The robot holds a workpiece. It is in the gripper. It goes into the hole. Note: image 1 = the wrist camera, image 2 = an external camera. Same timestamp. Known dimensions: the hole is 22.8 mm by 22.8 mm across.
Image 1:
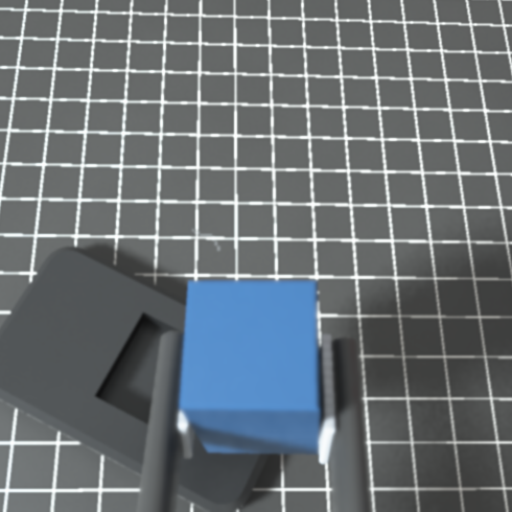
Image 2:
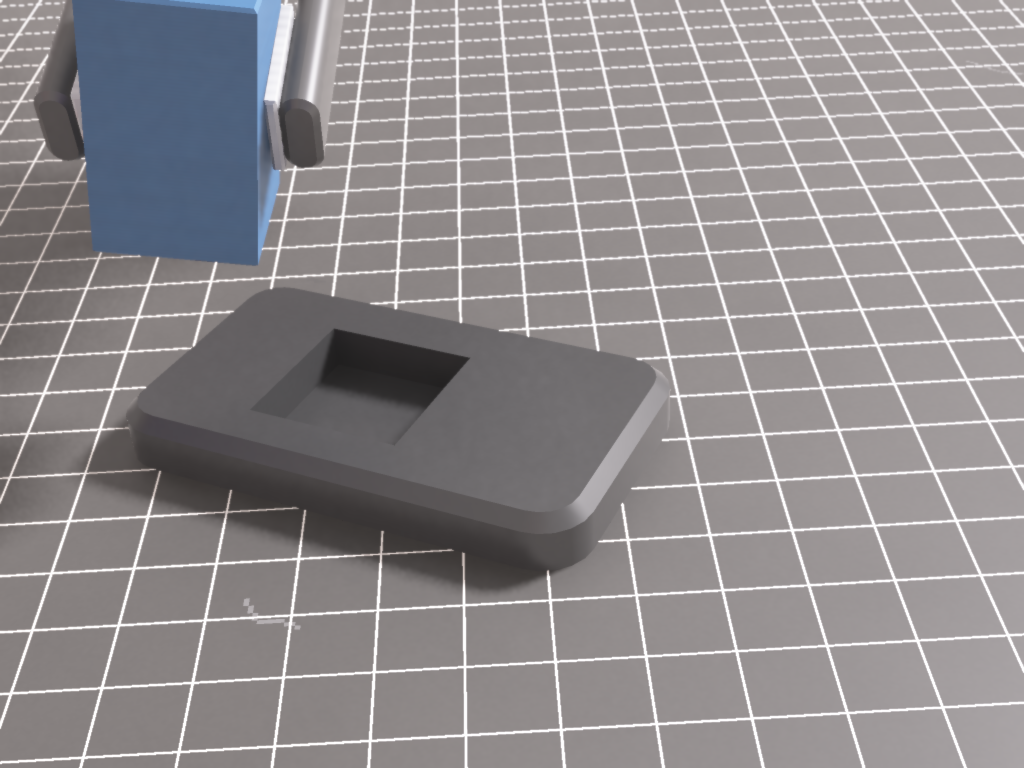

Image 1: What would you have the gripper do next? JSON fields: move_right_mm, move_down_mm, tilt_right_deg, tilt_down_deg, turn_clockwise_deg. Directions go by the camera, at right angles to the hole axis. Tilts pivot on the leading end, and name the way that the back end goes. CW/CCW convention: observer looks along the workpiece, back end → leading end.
{"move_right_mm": -22.0, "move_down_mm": -9.6, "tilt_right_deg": 8, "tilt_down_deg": 4, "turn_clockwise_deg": 25}
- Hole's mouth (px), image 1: (161,374)
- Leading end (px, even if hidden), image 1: (263,399)
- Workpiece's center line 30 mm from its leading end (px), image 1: (253,353)
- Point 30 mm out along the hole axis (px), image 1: (155,341)
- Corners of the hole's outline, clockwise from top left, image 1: (143,311), (226,354), (181,442), (94,396)
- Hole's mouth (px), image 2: (362,383)
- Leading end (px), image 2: (190,218)
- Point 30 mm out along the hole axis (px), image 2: (338,190)
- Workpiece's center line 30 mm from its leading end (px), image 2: (183,13)
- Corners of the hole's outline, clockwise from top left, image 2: (249,409), (333,328), (470,357), (394,445)
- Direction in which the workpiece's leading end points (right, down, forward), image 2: [-0.10, 0.79, 0.61]
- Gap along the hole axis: 22 mm
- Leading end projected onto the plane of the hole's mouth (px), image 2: (215,354)
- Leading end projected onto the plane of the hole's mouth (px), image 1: (255,417)
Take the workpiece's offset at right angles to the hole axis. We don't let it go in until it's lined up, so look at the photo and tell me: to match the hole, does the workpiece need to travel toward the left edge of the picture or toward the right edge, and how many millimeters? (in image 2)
Toward the right edge, 20 mm
